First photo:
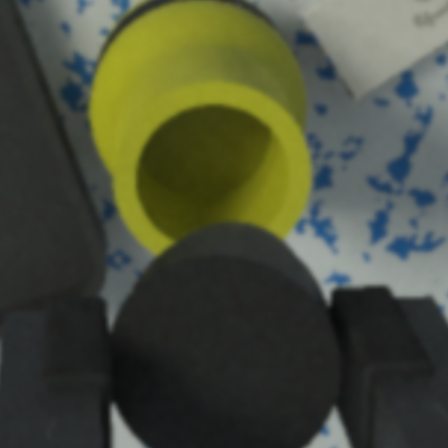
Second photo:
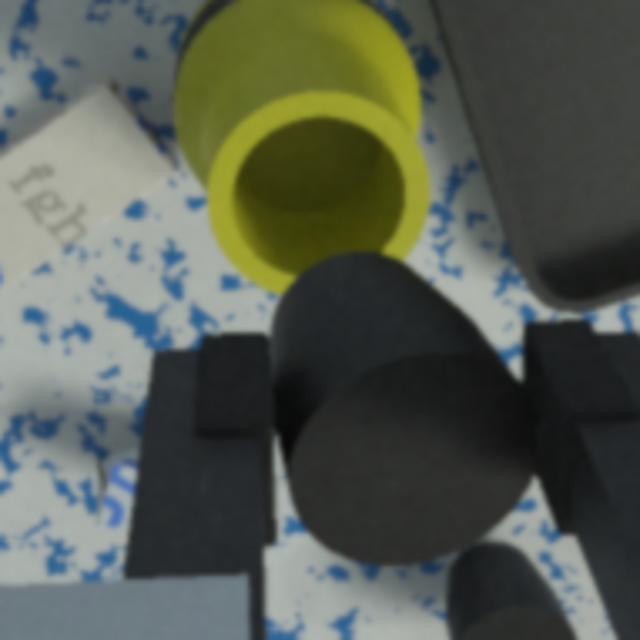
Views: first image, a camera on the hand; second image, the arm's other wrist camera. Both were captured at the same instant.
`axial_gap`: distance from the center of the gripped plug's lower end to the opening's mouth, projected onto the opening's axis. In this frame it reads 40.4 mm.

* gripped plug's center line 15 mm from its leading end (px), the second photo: [388, 403]
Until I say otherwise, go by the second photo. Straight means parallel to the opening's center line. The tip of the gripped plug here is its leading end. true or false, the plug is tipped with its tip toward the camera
true
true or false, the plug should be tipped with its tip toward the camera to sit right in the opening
false
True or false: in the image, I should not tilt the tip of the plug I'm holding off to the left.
True
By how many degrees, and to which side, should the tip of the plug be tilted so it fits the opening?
6° to the right
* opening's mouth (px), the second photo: [319, 199]
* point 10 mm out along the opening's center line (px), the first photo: [216, 200]
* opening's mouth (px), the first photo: [212, 179]
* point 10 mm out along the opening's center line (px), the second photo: [326, 227]
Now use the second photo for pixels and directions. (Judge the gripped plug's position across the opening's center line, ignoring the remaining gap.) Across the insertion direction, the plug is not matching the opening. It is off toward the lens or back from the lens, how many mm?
Toward the lens, 1.2 mm.
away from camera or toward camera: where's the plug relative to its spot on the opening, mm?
toward camera, 1.2 mm
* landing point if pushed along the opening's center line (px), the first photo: [212, 186]
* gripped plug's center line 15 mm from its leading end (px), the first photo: [226, 335]
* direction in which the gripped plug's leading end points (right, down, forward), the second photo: [-0.19, -0.46, 0.87]
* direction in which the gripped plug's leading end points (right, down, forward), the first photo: [0.16, -0.25, 0.96]
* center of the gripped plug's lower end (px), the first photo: [233, 292]
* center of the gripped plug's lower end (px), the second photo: [352, 324]
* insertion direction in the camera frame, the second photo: [-0.05, -0.39, 0.92]
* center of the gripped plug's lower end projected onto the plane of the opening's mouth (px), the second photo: [318, 191]
